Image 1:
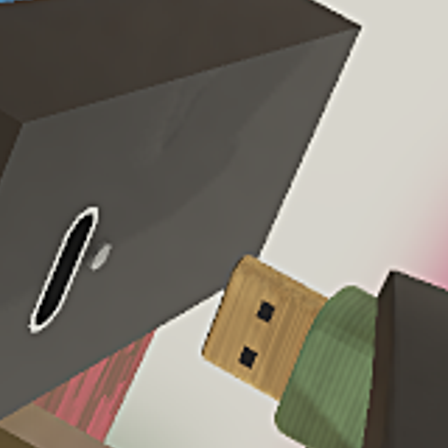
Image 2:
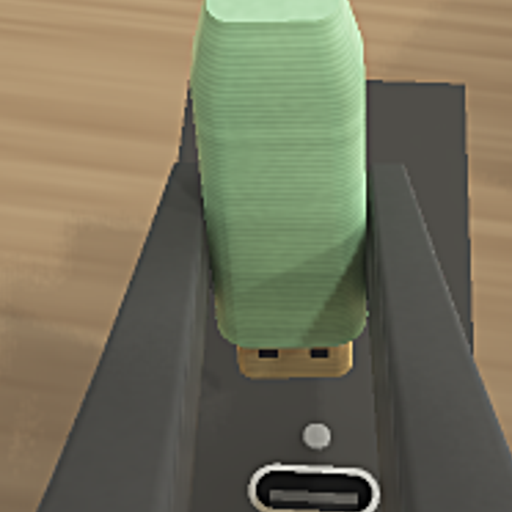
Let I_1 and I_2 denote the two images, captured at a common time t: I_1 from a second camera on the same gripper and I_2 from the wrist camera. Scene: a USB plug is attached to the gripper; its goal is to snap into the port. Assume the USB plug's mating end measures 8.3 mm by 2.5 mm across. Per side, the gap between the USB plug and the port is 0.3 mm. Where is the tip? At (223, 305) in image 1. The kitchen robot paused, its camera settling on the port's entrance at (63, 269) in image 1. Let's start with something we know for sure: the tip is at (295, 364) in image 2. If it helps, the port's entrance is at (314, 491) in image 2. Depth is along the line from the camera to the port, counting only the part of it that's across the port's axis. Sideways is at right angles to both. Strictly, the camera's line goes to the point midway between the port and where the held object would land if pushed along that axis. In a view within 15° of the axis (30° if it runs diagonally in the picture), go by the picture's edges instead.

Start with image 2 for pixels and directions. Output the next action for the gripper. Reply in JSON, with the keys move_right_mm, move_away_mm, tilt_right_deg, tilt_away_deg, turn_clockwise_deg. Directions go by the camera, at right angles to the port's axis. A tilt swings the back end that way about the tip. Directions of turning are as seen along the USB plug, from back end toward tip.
{"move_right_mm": 1.4, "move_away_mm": -4.5, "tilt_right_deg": 2, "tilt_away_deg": -1, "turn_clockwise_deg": 3}
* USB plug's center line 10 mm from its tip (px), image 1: (349, 375)
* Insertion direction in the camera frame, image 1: [-0.85, -0.45, 0.25]
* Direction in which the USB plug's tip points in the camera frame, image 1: [-0.87, -0.42, 0.24]
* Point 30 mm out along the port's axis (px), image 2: (315, 253)
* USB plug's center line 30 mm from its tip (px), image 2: (278, 85)
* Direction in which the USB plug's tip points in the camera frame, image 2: [0.03, 0.78, 0.63]
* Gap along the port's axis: 10 mm
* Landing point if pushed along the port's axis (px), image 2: (296, 435)
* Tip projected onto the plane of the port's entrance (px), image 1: (106, 234)
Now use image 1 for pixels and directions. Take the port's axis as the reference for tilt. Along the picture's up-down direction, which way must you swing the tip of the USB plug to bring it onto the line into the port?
Upward
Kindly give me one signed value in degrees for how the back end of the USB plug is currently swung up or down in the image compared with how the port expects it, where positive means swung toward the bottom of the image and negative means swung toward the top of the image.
-2°
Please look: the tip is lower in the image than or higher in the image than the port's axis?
Higher
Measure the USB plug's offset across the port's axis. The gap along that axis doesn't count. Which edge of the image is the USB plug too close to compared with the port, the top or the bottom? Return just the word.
top
